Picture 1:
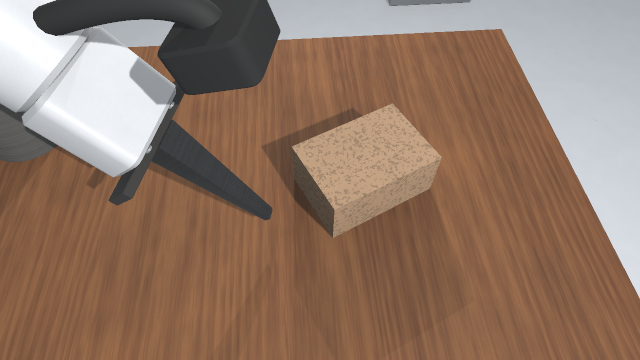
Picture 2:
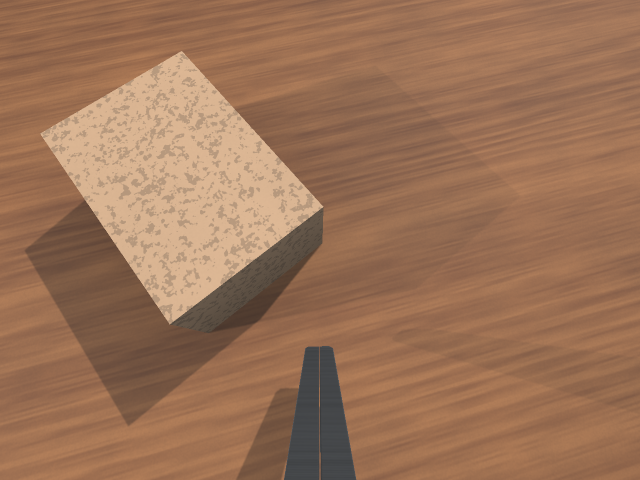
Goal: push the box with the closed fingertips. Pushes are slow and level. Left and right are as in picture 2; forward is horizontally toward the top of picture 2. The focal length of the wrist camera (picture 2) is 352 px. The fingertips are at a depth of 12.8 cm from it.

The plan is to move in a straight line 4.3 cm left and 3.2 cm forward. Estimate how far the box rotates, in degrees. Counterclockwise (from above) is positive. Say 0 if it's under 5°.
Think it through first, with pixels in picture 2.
The push goes from [319, 350] to [210, 264].
In picture 2, it goes mostly left.
The center of mass is at [195, 193]. Projected to the push's height, it's at [197, 197].
The push's line passes below the center of mass.
Pushing left, below the center of mass, turns it clockwise.
Answer: -11

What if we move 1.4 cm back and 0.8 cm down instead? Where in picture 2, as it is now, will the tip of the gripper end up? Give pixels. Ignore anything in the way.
[319, 389]

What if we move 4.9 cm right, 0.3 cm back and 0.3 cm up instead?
[457, 359]

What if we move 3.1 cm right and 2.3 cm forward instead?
[399, 288]
